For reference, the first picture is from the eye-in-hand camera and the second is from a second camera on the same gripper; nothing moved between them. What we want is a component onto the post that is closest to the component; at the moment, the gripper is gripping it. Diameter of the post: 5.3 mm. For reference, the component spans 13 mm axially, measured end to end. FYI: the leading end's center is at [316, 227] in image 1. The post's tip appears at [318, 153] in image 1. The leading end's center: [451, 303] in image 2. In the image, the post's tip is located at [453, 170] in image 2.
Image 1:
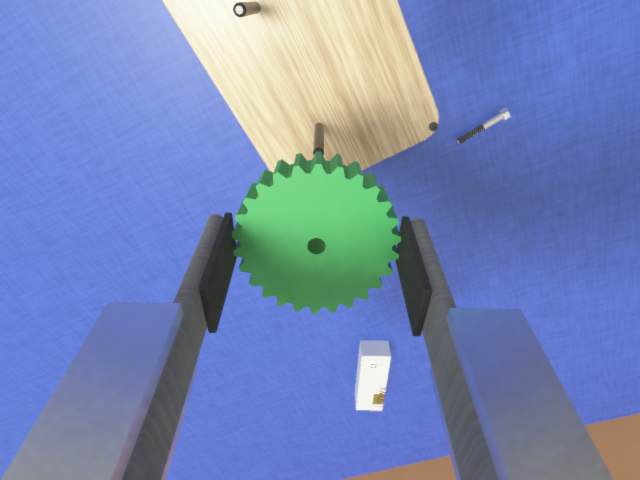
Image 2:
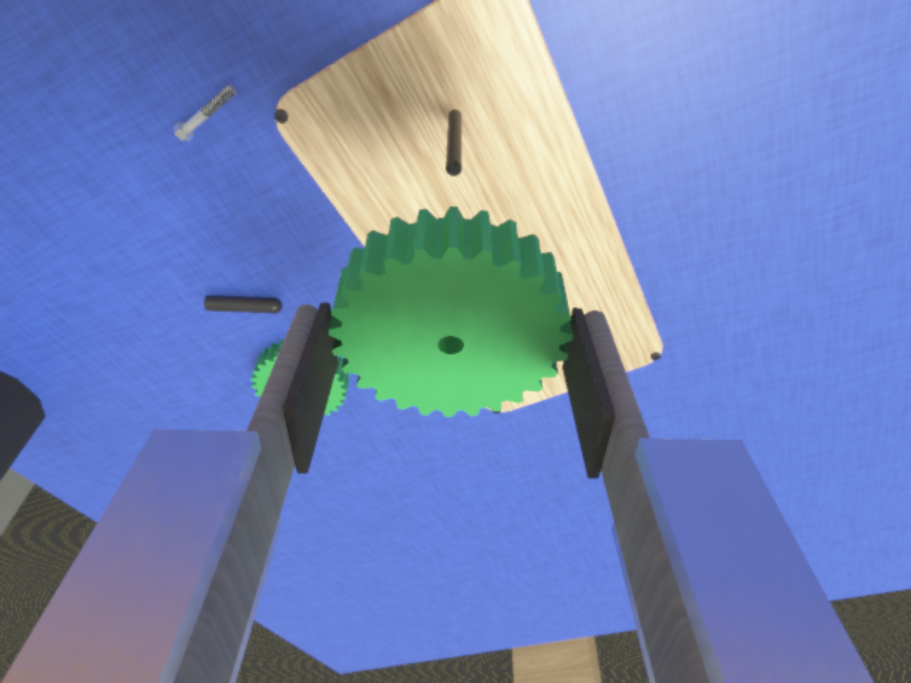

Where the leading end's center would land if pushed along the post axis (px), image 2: [454, 167]
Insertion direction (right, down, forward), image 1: [0.00, -0.52, 0.85]
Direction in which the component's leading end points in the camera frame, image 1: [0.00, -0.46, 0.89]
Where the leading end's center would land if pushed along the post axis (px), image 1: [318, 155]
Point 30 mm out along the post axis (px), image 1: [318, 178]
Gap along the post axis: 69 mm
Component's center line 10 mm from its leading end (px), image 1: [316, 241]

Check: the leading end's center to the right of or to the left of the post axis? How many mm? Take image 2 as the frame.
0 mm
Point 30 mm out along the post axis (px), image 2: [452, 218]
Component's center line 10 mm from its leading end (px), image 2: [450, 335]

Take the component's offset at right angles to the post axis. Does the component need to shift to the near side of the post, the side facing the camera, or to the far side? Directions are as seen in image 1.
near

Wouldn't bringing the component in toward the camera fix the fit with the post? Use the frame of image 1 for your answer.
Yes
